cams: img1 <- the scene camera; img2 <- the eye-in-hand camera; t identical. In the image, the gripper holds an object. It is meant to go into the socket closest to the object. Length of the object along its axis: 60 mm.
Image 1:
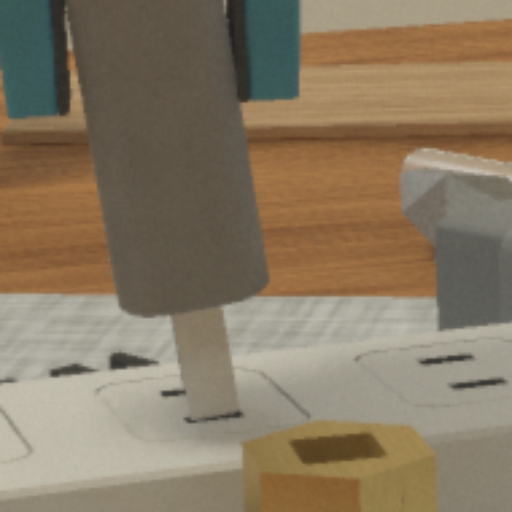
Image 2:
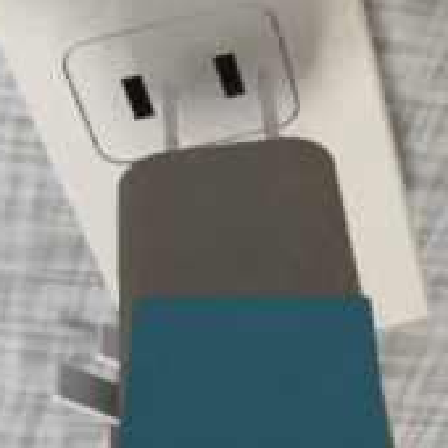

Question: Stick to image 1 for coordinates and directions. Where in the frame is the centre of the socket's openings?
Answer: (200, 403)

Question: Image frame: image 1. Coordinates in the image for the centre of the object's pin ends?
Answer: (211, 400)

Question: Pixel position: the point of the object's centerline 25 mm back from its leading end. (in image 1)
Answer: (179, 214)

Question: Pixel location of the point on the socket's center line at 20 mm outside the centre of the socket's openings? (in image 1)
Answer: (194, 254)

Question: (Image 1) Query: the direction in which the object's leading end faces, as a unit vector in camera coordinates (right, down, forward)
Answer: [0.15, 0.97, 0.20]

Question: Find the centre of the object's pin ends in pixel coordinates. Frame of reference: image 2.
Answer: (216, 86)

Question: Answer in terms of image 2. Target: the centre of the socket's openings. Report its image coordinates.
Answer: (184, 86)

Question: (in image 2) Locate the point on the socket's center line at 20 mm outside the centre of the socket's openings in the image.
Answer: (189, 208)

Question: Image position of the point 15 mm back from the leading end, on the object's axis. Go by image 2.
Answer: (227, 185)

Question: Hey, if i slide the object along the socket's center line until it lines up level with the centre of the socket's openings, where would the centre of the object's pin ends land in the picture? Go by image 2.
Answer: (216, 77)

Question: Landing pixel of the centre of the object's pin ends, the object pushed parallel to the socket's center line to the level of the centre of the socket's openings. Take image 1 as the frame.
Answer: (211, 412)

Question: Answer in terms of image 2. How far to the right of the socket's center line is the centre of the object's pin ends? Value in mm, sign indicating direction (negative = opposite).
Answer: +4.4

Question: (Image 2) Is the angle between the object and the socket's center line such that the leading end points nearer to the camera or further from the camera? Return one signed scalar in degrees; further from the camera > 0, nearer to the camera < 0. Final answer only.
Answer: -7.0

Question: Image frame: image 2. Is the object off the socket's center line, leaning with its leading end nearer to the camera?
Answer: Yes

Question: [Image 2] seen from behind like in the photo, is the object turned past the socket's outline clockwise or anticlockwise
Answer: clockwise

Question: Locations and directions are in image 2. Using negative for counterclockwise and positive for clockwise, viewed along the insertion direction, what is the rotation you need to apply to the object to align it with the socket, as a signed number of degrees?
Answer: -10.4°

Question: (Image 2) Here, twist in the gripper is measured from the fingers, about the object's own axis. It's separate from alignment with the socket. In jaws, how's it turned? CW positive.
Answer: -2.4°

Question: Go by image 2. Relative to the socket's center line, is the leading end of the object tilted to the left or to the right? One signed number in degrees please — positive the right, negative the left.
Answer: -1.2

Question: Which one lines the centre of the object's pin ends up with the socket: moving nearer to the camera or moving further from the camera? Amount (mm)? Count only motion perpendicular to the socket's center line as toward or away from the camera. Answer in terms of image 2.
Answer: Further, 1.1 mm

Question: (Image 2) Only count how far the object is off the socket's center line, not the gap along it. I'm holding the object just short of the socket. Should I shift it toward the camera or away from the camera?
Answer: I should shift it away from the camera.

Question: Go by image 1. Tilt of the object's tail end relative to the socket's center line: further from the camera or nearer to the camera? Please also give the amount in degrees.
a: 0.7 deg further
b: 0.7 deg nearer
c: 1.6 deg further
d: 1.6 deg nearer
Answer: d
